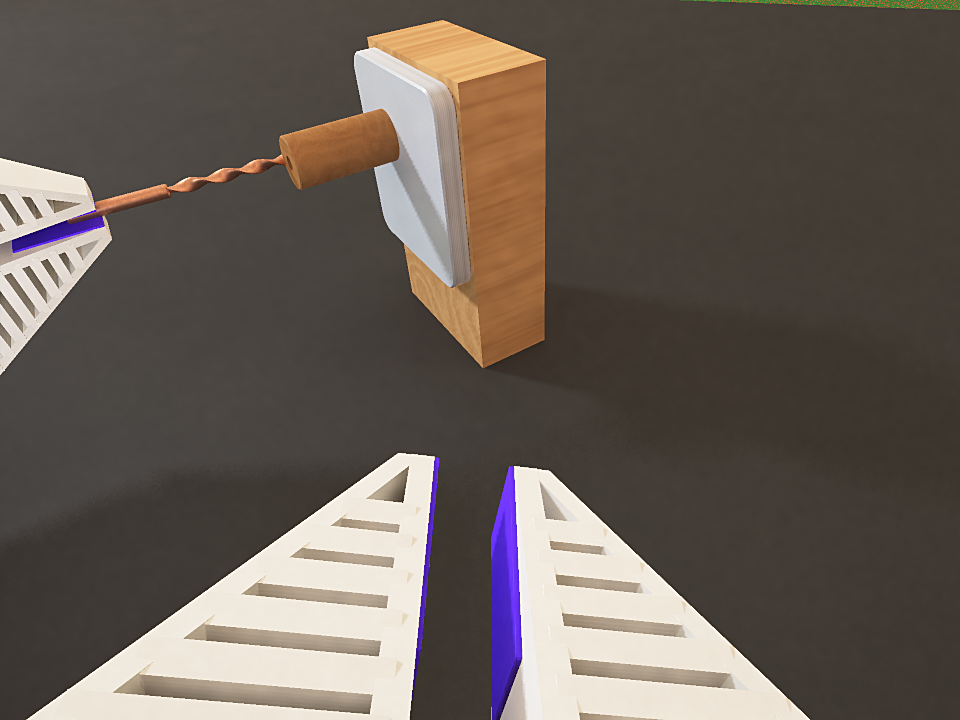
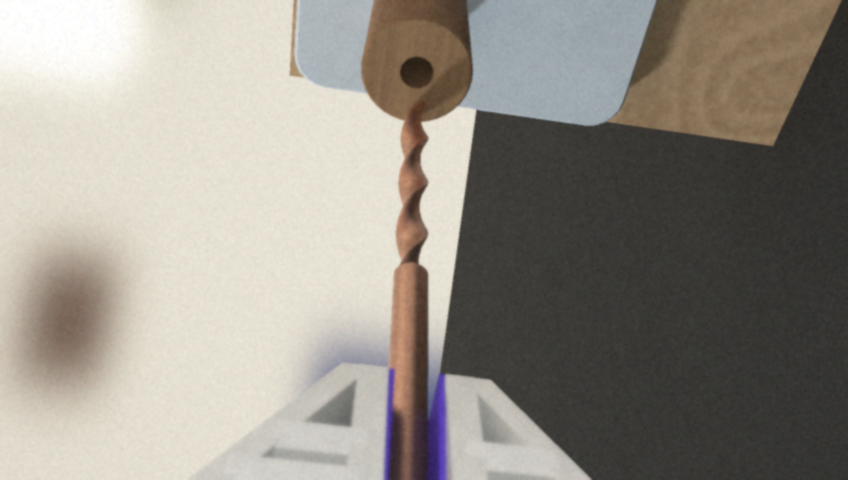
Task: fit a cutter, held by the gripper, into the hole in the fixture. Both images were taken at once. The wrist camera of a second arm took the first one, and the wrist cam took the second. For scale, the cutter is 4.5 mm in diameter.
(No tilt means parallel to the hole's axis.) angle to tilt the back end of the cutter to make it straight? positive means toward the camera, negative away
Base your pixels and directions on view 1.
+6°

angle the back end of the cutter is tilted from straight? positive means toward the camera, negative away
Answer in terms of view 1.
-6°

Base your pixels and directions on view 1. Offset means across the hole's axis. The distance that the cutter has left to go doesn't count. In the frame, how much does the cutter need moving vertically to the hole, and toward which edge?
1.7 mm, toward the bottom edge

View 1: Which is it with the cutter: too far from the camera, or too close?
Too far from the camera, 6.2 mm.

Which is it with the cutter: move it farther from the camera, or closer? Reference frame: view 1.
Move it closer to the camera, 6.2 mm.
